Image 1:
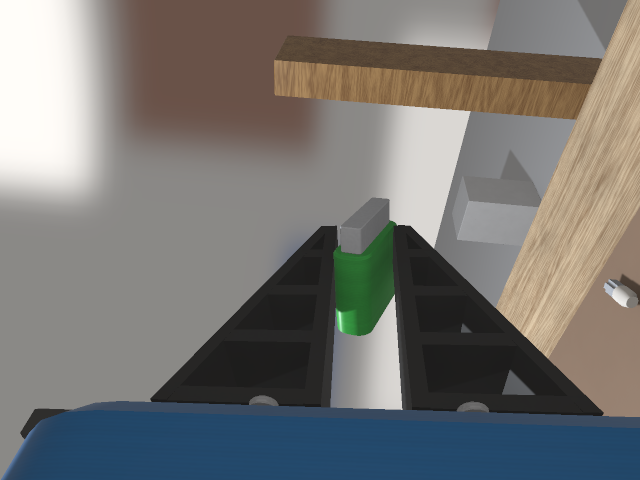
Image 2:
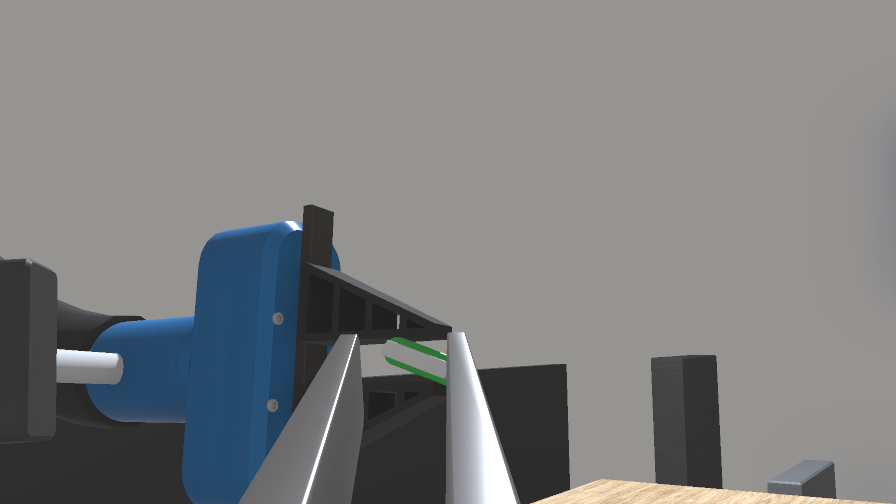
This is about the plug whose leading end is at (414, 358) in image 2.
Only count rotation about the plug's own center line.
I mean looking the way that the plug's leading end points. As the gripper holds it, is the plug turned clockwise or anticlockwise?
Anticlockwise
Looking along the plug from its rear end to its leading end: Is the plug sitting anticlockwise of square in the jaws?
Yes
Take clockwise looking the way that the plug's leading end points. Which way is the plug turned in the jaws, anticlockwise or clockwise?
Anticlockwise
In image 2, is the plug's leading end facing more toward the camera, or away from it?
Toward
